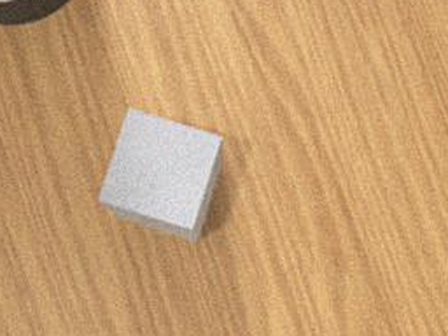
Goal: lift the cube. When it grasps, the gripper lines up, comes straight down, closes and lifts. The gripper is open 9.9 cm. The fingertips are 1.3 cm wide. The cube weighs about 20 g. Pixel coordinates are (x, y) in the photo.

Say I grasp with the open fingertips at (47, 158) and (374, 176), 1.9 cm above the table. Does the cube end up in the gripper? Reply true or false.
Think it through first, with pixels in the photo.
Way in: clear.
The fingers overlap it by 0.9 cm from their tips.
Width at the pads: 2.9 cm
Once gripped, the pads press on it about 5° from head-on.
Weight: about 20 g
Center of mass: (165, 179), 0.3 cm horizontally from the middle of where it's gripped
The pads can hold that.
Answer: true
